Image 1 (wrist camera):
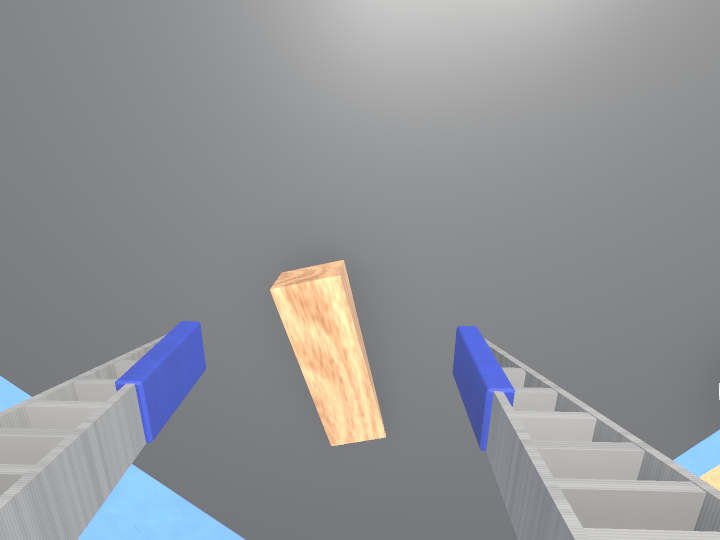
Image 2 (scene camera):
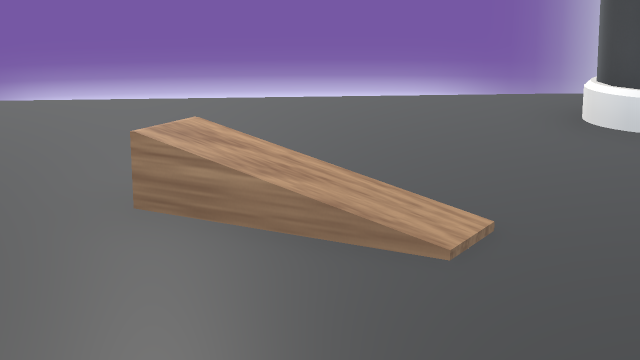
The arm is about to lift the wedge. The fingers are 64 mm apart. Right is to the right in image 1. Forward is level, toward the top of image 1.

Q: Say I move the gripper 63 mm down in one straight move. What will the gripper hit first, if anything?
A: Nothing

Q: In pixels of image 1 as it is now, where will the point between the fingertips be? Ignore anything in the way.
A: (344, 272)

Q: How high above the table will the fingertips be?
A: 51 mm

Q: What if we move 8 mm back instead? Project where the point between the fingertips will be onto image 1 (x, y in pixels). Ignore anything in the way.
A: (328, 373)

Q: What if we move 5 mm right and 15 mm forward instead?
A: (347, 292)
